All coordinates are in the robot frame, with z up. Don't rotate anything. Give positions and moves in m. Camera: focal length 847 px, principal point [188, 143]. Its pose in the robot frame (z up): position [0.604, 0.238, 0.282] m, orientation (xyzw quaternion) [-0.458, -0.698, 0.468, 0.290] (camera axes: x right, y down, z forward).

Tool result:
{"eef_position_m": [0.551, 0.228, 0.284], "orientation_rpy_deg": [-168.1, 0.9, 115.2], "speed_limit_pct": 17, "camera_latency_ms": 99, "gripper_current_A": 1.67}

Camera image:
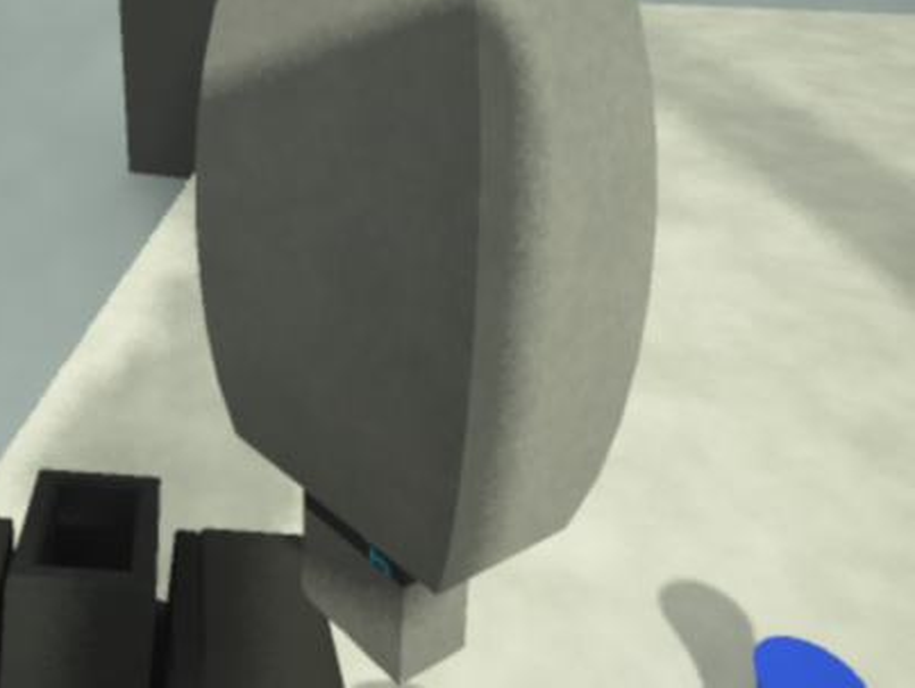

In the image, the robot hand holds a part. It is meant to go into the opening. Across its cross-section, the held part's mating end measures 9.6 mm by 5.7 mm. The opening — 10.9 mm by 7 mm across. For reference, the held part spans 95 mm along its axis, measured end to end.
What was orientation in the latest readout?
[-168.1, 0.9, 115.2]

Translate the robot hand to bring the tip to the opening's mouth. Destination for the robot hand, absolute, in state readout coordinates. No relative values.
[0.549, 0.204, 0.282]

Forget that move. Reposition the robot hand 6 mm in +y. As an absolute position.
[0.551, 0.234, 0.284]
